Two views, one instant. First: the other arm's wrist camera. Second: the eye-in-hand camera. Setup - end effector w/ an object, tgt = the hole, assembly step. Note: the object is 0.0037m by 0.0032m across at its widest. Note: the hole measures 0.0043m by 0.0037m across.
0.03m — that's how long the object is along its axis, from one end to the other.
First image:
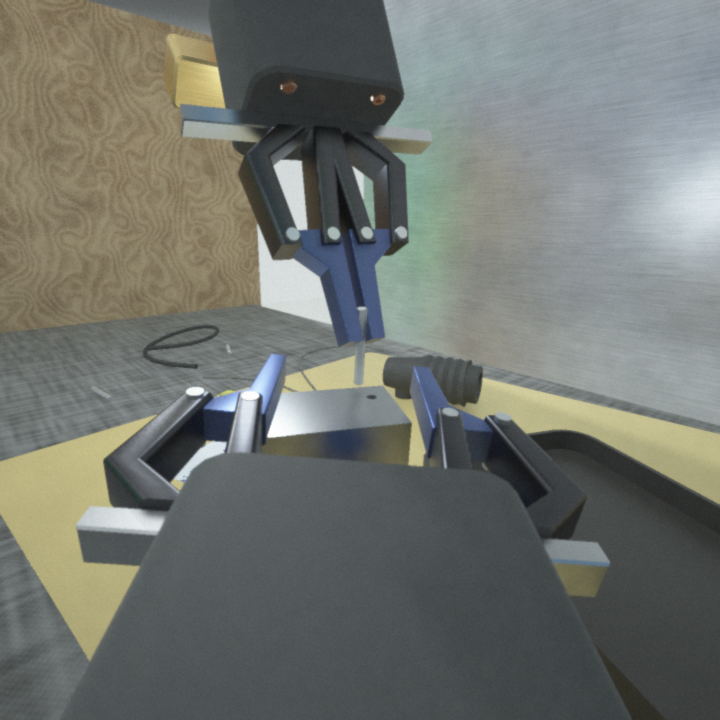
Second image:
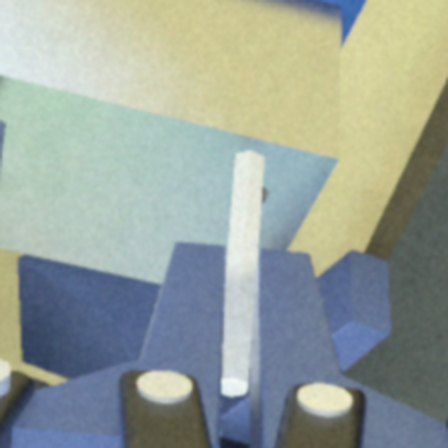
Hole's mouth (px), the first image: (371, 397)
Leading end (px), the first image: (358, 383)
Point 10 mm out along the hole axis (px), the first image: (372, 371)
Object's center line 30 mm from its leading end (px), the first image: (362, 308)
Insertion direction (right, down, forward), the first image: [-0.03, 0.93, 0.36]
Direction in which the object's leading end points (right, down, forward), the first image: [-0.04, 0.91, 0.41]
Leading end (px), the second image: (249, 158)
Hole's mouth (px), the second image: (252, 193)
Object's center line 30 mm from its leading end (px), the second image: (231, 388)
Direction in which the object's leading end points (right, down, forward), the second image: [0.06, -0.83, 0.56]
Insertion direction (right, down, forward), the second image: [0.05, -0.80, 0.60]
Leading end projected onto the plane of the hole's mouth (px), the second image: (250, 145)
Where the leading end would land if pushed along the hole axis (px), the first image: (358, 388)
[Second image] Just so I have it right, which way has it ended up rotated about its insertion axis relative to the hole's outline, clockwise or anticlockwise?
Anticlockwise
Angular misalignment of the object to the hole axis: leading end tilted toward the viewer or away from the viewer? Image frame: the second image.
Toward
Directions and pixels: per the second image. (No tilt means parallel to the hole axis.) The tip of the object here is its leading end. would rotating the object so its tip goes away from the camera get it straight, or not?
yes
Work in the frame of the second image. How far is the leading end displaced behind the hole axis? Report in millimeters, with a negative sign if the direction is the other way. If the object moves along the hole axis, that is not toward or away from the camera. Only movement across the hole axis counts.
-9
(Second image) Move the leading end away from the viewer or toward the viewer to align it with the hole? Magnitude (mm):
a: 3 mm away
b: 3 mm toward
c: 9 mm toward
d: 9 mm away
d
